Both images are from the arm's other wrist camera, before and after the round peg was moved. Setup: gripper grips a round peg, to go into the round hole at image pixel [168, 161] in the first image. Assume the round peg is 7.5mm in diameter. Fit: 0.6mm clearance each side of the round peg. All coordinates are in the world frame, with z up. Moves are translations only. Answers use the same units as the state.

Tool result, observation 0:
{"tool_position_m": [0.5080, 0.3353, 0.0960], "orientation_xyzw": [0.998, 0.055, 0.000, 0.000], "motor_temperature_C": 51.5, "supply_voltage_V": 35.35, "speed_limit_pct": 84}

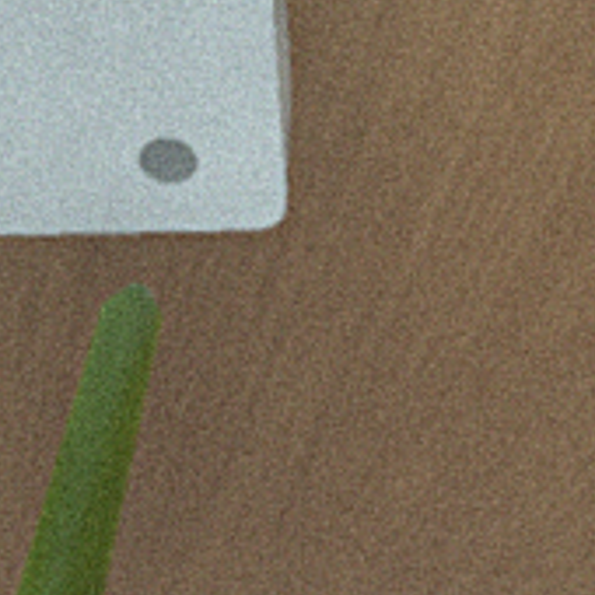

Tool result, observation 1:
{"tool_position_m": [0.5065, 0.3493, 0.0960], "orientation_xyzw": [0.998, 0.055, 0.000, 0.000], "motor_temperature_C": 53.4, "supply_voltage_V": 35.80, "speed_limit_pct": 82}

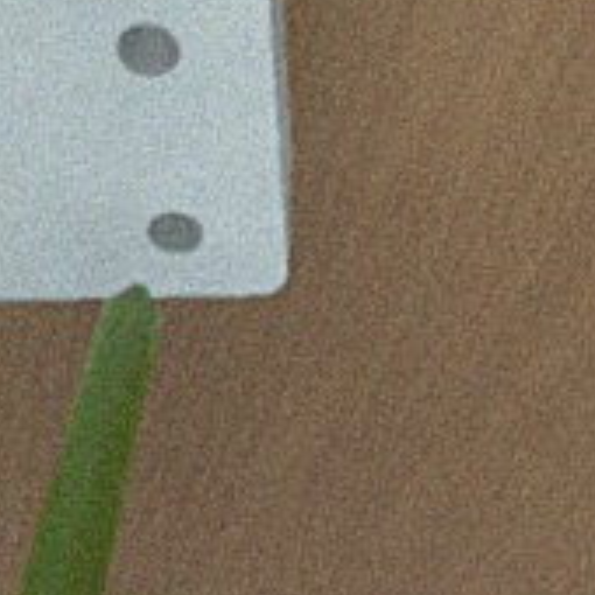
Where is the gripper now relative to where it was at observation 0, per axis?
[-0.0015, 0.0140, 0.0000]
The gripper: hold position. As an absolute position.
[0.5065, 0.3493, 0.0960]
